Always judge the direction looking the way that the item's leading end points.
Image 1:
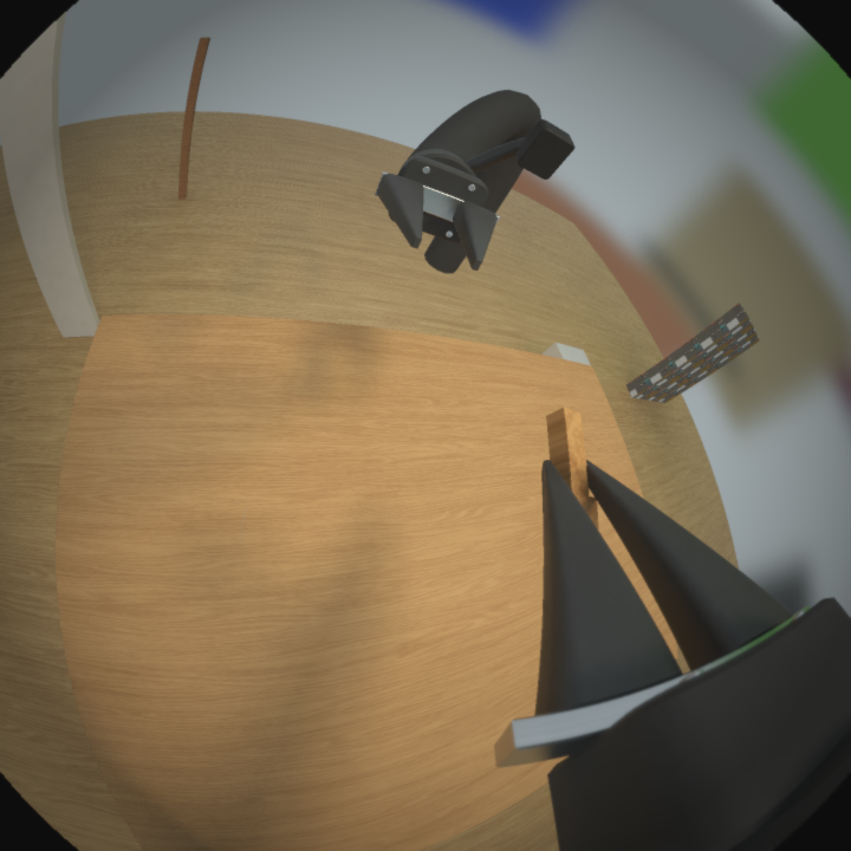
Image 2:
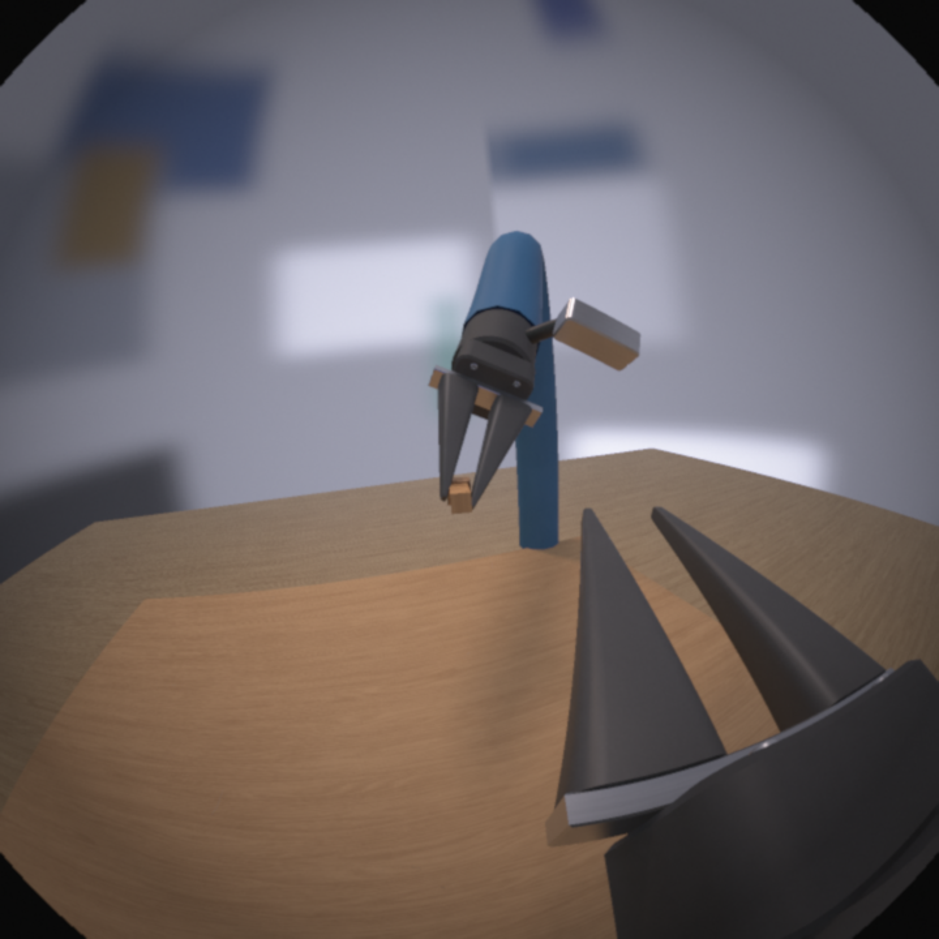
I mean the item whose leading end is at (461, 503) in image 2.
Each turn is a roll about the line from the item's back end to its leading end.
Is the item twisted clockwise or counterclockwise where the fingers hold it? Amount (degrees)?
25° clockwise
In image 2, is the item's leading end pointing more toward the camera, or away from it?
Toward
